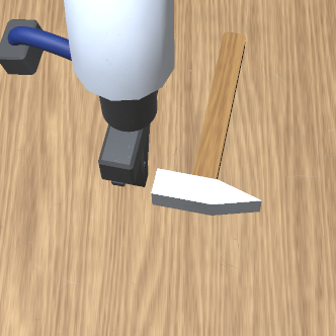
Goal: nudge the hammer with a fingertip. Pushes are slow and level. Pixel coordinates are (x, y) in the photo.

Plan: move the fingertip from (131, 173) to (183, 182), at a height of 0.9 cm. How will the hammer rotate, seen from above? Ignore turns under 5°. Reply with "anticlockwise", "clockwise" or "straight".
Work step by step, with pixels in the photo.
In the photo, it goes mostly right.
The center of mass is at (199, 185).
The push's line passes through the center of mass.
Pushing right, through the center of mass, slides it with almost no turn.
Answer: straight
